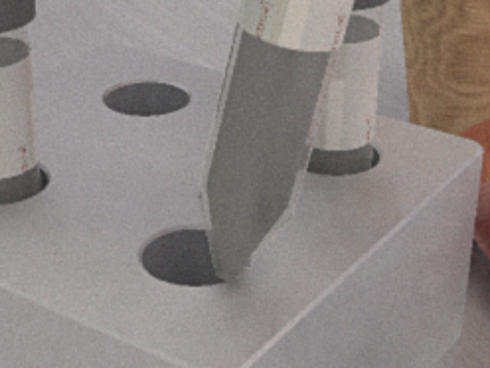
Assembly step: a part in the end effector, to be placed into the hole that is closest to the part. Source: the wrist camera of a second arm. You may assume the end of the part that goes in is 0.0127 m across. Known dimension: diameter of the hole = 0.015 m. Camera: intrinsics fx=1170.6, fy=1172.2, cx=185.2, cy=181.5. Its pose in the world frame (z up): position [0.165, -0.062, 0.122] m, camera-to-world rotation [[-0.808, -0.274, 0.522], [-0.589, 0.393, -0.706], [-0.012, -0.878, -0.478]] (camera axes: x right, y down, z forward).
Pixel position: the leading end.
[226, 274]
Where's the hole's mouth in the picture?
[195, 253]
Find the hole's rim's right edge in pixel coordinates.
[250, 253]
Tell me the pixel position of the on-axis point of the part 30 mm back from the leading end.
[280, 67]
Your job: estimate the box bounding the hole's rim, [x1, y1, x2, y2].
[141, 226, 250, 284]
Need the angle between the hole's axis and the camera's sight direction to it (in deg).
58°
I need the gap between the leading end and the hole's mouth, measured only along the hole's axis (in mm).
0.4 mm
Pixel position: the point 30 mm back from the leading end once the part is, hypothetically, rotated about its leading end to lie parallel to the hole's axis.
[228, 63]
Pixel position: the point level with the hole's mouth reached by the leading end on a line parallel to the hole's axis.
[226, 276]
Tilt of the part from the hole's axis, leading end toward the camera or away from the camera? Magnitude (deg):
Toward, 1°
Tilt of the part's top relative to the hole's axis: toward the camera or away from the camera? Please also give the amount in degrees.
Away, 1°
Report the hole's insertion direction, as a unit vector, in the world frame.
[0.00, 0.00, -1.00]
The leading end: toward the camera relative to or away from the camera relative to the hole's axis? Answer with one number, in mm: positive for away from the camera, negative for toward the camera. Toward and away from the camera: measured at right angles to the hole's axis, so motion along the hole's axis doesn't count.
-5.7
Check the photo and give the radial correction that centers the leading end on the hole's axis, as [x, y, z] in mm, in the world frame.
[6.7, -2.3, 0.0]
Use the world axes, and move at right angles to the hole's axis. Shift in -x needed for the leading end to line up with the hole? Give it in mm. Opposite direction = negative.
-6.7
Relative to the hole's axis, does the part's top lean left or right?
Right
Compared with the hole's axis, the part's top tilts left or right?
Right
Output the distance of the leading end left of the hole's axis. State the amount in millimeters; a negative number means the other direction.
-4.2
